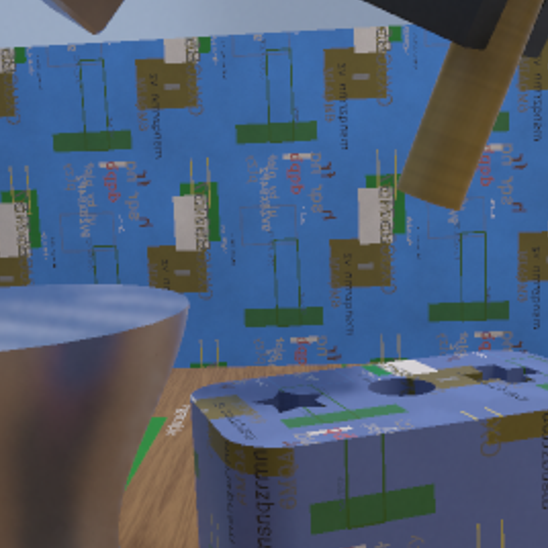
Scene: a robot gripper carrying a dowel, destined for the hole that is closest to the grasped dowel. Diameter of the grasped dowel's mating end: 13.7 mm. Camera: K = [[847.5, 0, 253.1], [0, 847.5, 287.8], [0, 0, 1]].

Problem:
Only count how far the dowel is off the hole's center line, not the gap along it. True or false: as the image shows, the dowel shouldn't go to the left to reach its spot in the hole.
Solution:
False
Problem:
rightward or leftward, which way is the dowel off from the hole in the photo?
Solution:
rightward
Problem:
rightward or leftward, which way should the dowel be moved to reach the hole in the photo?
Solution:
leftward
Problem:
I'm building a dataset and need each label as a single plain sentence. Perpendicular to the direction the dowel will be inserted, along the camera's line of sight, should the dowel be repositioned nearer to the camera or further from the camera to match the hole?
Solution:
It should be repositioned further from the camera.
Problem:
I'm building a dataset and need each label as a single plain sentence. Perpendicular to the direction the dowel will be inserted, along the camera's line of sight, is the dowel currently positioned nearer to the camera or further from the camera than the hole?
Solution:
It is positioned nearer to the camera.
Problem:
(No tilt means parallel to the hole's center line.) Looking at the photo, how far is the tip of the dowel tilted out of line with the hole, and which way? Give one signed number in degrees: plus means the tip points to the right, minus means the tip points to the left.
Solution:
-22°
